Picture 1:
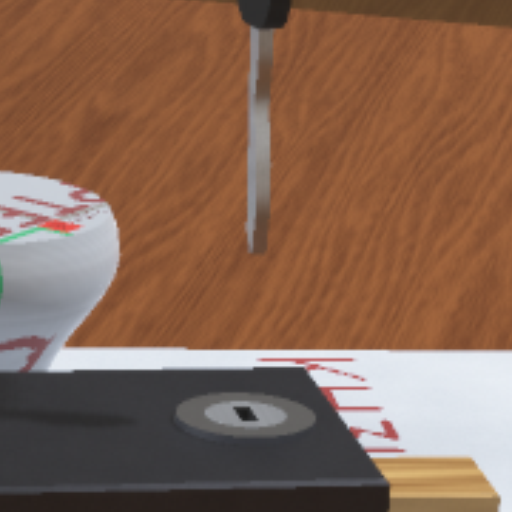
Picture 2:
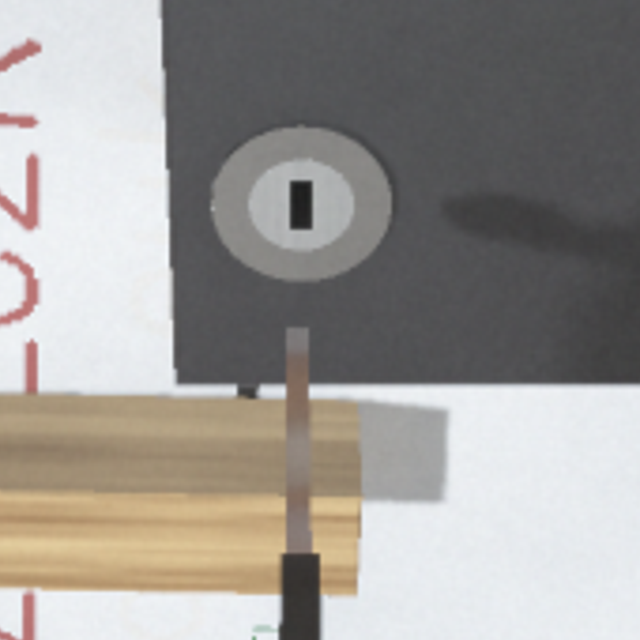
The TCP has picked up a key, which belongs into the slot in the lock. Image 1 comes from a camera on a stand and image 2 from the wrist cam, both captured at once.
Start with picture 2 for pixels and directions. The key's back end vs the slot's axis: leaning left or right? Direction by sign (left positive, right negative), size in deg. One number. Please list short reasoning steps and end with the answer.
Tip at x=297, y=334
30 mm back along its center line: x=299, y=577
If it were straight, that would be at x=296, y=547
The difference has a component of 2.4 px right
At about 11.6 px/mm, that's 2.4 / 11.6 = 0.2 mm
Its back end leans asin(0.2 / 30) = 0° that way
Answer: 0

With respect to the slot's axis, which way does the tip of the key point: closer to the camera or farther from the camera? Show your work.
Tip at x=297, y=334
30 mm back along its center line: x=299, y=577
If it were straight, that would be at x=296, y=547
The difference has a component of 32.1 px farther from the camera
At about 8.92 px/mm, that's 32.1 / 8.92 = 3.6 mm
Its back end leans asin(3.6 / 30) = 7° that way, so its tip points closer to the camera
Answer: Closer

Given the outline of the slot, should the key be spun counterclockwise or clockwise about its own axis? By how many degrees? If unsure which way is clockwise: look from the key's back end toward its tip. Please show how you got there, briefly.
Across its tip, its midline runs from x=287, y=334 to x=308, y=334
Matched to the slot, that would run from x=287, y=334 to x=308, y=334
So it's rolled about 0°
Answer: 0 degrees

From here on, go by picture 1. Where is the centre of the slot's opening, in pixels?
x=245, y=414

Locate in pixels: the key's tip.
x=257, y=253

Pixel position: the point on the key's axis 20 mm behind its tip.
x=260, y=118

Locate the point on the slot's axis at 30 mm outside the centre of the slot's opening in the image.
x=256, y=220

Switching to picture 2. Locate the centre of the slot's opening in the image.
x=301, y=205

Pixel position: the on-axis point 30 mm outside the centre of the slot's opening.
x=301, y=368

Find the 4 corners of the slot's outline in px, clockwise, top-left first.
x=290, y=181, x=312, y=181, x=312, y=229, x=290, y=229

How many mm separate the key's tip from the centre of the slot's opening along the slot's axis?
25.1 mm

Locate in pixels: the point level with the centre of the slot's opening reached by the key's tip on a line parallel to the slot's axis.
x=298, y=201

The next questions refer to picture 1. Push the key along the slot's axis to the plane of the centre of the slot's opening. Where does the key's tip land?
x=249, y=415

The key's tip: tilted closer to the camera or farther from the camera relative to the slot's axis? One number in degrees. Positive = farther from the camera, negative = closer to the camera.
-7

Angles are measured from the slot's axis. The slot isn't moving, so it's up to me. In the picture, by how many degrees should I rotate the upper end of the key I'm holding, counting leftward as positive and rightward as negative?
-2°
